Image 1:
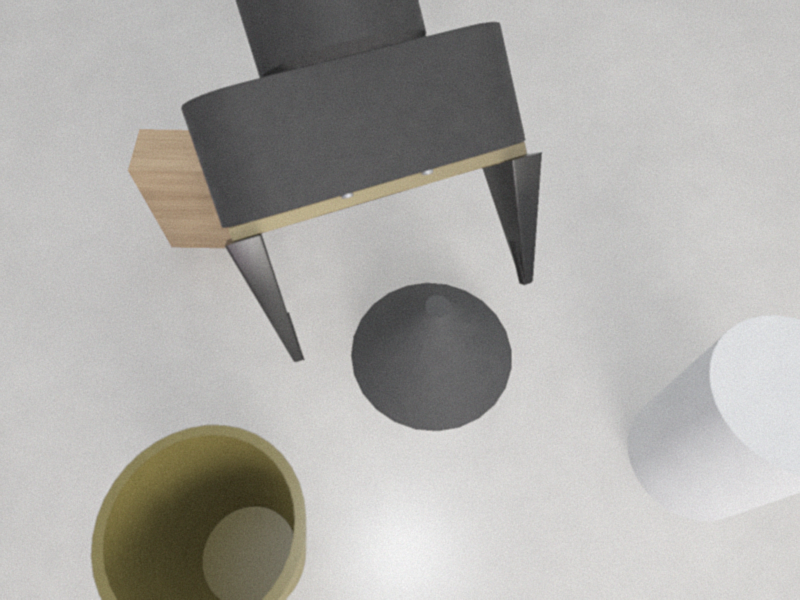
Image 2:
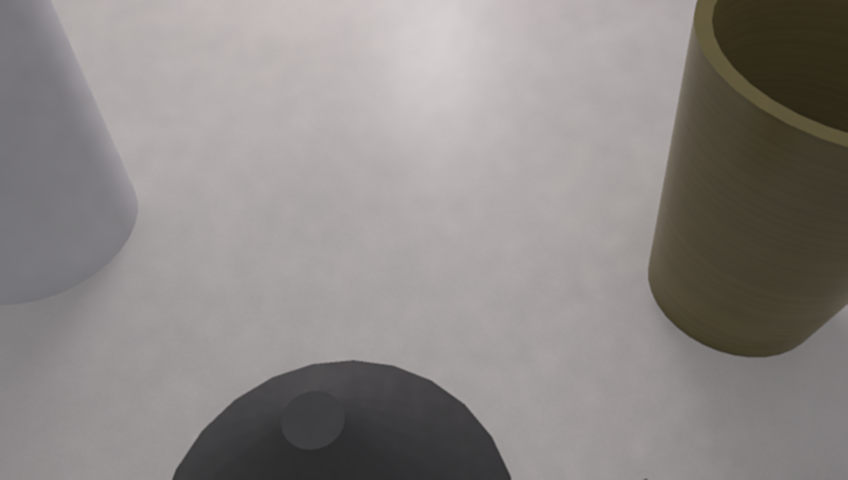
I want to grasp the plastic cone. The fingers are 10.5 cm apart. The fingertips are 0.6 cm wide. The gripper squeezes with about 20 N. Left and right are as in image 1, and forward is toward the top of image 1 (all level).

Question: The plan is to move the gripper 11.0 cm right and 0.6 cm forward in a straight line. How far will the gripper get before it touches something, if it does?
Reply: About 4.0 cm
